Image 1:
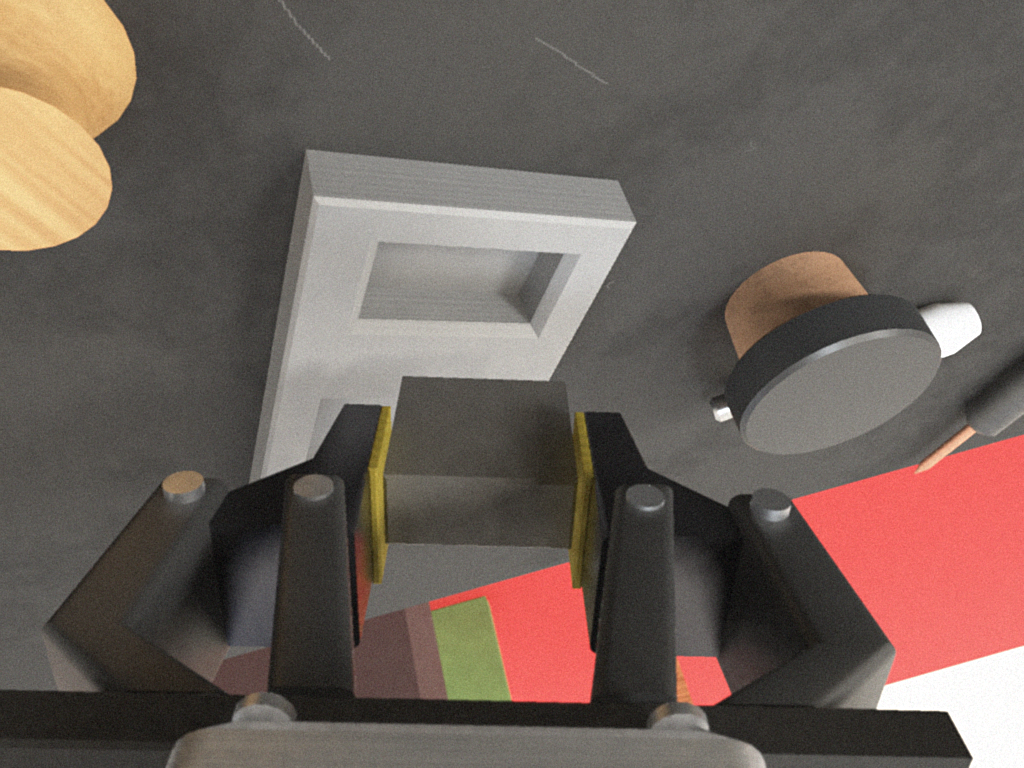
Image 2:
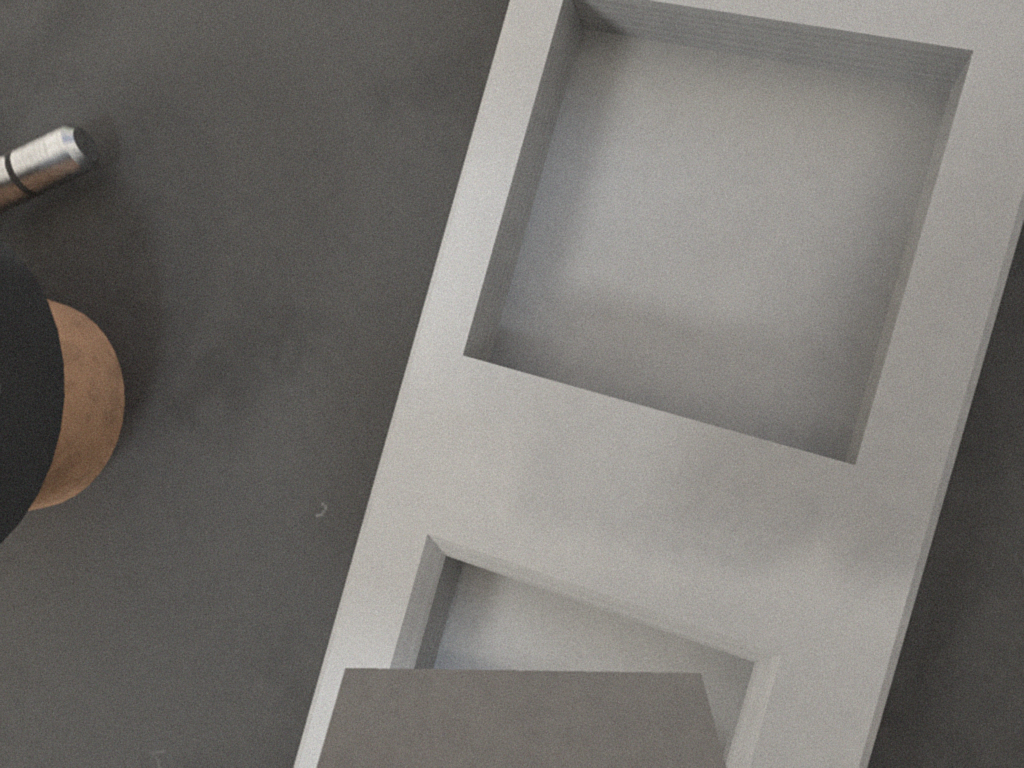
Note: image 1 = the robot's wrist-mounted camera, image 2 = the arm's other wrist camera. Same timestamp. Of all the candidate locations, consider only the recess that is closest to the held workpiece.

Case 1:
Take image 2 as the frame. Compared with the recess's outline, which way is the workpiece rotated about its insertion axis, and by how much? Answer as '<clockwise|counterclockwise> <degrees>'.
counterclockwise 13
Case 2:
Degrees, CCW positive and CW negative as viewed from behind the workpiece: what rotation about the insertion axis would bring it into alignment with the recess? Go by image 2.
-13°
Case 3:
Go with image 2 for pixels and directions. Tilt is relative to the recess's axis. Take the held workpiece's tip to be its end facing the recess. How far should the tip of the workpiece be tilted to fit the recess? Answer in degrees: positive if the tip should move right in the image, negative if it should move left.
+12°
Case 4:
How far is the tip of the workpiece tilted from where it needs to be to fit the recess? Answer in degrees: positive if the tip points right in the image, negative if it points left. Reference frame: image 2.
-12°
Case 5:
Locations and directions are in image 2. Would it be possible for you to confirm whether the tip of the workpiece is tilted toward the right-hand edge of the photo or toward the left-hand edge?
It is tilted toward the left-hand edge.
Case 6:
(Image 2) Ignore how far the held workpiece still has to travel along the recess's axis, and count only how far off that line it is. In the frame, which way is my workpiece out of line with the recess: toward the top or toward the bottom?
top
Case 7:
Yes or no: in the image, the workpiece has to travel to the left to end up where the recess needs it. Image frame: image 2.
Yes
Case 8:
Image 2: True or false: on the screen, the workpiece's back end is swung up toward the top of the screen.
False
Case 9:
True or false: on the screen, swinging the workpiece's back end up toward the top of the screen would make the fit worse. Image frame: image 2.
False
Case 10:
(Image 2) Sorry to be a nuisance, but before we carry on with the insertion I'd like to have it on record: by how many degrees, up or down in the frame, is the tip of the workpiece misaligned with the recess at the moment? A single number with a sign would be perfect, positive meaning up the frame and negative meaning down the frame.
+25°
